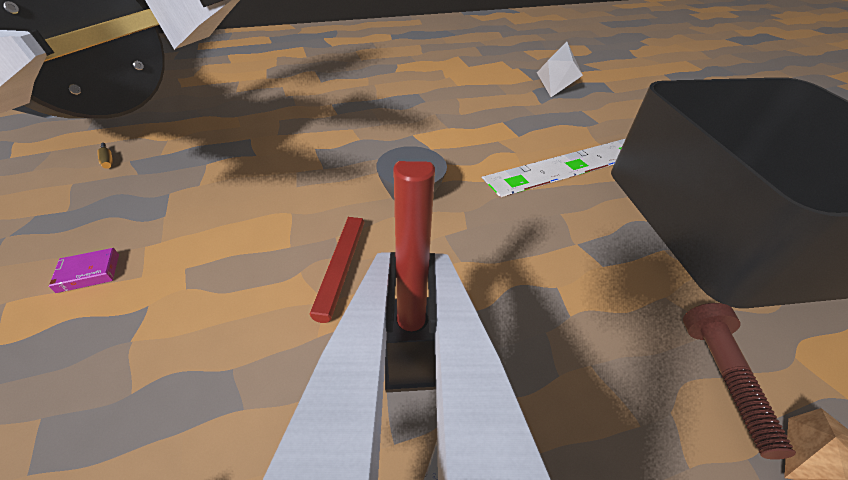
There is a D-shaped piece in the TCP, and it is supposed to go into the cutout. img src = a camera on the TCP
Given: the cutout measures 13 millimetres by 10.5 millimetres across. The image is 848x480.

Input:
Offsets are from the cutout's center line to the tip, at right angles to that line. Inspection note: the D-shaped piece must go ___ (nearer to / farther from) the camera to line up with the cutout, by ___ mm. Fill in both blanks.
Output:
Farther from, 1.0 mm

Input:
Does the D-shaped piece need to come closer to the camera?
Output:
No.

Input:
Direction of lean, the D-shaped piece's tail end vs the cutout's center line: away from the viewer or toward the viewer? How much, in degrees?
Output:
0°
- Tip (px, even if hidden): x=411, y=319
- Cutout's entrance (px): x=412, y=318
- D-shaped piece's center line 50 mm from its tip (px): x=413, y=234
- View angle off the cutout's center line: 33°
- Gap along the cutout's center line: 0.2 mm
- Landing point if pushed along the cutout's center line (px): x=411, y=320
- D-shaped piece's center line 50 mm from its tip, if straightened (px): x=413, y=234
